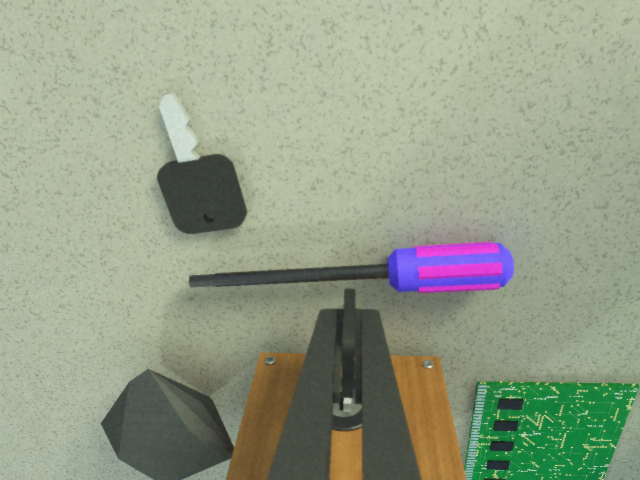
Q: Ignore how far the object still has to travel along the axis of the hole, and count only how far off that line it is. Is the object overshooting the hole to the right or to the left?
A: right
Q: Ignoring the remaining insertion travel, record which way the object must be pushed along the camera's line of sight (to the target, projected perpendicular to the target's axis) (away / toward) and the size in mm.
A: Away, 3.9 mm
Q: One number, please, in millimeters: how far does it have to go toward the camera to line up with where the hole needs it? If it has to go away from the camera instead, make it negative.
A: -3.9 mm
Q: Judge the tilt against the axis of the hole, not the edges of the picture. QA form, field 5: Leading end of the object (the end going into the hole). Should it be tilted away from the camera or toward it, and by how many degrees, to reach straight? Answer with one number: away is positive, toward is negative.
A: -7°
